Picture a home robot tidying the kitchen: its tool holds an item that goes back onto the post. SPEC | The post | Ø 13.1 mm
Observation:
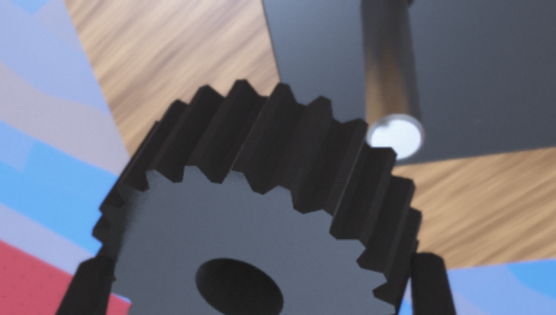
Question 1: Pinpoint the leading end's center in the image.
[279, 203]
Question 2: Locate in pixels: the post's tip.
[395, 140]
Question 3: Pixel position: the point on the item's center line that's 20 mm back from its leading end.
[245, 278]
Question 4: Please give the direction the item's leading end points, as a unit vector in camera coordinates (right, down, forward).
[0.29, -0.72, 0.63]
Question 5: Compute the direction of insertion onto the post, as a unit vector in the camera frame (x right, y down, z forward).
[0.02, -0.75, 0.66]
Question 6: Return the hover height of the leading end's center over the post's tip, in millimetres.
34.6 mm
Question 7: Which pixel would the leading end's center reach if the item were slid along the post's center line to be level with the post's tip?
[284, 94]
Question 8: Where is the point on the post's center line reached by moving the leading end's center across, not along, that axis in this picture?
[405, 249]
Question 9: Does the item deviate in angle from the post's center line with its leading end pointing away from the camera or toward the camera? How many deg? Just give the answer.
Away, 1.1°
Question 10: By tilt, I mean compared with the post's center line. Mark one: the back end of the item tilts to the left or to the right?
left
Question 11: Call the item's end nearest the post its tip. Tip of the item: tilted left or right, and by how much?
Right by 15.7°
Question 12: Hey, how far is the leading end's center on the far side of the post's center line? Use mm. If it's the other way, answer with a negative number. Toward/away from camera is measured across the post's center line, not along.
-13.7
